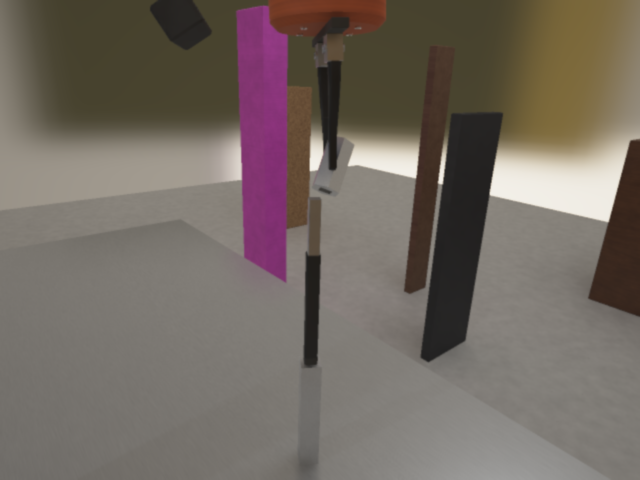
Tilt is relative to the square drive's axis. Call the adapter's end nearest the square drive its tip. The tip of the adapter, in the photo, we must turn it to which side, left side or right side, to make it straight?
right

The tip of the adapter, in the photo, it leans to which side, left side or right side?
left

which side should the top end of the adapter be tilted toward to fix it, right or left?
left

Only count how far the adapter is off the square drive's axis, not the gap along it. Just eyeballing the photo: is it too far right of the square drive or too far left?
It's too far right.

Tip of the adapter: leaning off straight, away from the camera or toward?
Toward

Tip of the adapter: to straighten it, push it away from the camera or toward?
Away
